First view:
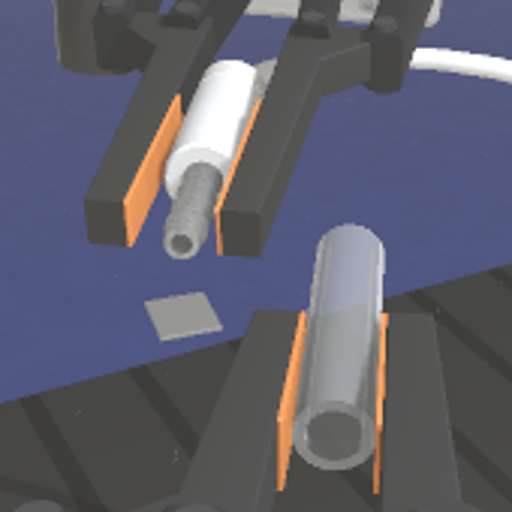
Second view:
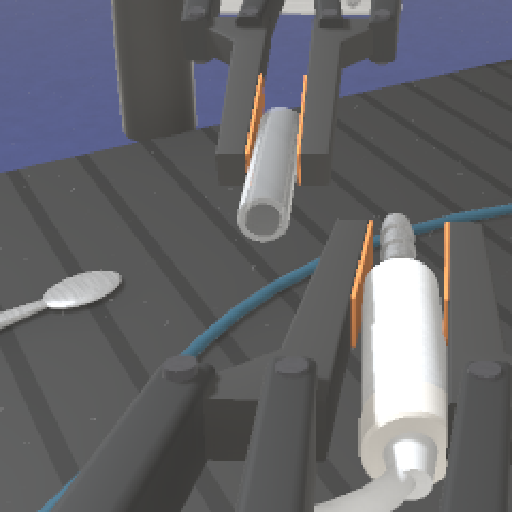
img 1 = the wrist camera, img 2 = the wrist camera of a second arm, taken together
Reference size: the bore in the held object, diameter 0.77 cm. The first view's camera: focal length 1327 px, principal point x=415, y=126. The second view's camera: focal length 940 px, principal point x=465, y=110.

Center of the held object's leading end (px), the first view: x=350, y=253
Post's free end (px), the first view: x=181, y=244
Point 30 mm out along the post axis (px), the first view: x=146, y=345
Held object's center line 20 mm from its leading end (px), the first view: x=344, y=318
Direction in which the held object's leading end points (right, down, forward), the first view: [0.00, -0.39, 0.92]
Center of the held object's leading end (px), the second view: x=263, y=220
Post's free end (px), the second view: x=396, y=225
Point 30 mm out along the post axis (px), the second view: x=392, y=162
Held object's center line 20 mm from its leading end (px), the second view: x=271, y=176
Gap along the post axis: 2 mm
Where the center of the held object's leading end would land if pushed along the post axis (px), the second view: x=262, y=225
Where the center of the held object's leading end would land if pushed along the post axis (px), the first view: x=351, y=246

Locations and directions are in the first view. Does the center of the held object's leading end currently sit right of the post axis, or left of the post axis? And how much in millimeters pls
Right, 27 mm

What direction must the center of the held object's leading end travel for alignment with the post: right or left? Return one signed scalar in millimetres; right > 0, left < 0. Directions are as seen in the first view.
-27
